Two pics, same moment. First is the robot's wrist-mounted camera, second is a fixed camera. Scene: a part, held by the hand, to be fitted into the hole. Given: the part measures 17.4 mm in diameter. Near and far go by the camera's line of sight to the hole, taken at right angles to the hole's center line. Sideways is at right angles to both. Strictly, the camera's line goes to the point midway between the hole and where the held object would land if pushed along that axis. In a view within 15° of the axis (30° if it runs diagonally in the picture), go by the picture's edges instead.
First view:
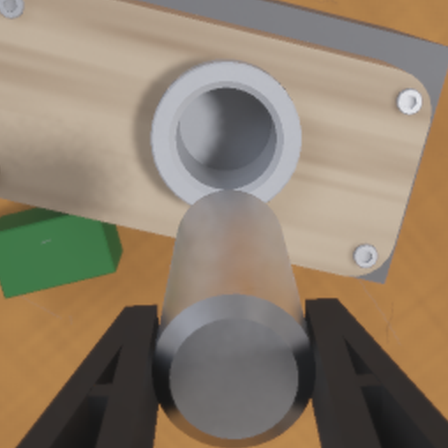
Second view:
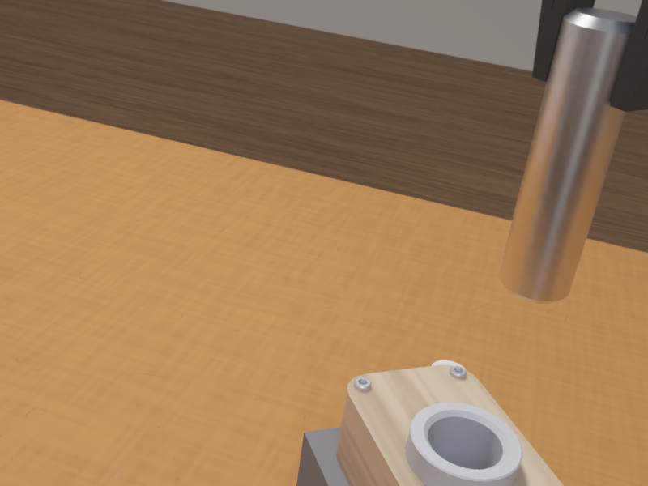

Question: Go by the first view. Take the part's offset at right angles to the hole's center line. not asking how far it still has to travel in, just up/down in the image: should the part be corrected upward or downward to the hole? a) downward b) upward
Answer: b

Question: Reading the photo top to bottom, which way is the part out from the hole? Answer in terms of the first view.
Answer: Toward the bottom

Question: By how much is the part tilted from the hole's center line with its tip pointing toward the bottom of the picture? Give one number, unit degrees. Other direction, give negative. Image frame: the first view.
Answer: 1.1

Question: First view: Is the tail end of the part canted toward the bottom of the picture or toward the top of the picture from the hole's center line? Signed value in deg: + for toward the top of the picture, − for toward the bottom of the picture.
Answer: 1.1

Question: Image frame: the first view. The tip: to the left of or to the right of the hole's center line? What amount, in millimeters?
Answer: 0 mm

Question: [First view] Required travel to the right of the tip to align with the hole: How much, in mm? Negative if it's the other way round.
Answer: 0
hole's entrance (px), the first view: (226, 140)
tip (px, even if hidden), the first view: (229, 240)
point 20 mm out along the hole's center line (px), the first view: (227, 156)
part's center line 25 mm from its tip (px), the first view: (230, 279)
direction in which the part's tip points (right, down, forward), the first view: [-0.01, -0.33, 0.94]
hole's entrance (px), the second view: (466, 438)
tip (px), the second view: (532, 289)
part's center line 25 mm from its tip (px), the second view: (557, 197)
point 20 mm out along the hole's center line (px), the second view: (482, 378)
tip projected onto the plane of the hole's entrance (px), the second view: (491, 427)
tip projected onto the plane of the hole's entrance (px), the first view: (227, 189)

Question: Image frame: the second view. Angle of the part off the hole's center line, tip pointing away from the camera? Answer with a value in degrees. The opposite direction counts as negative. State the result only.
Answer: 1.0
